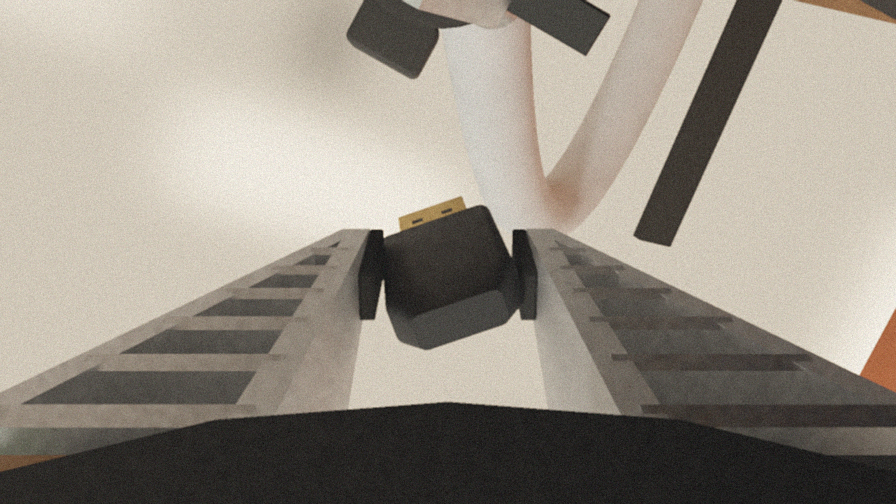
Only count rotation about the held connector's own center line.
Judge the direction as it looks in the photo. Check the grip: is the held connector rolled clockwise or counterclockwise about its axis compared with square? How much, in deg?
counterclockwise, 18.0 degrees
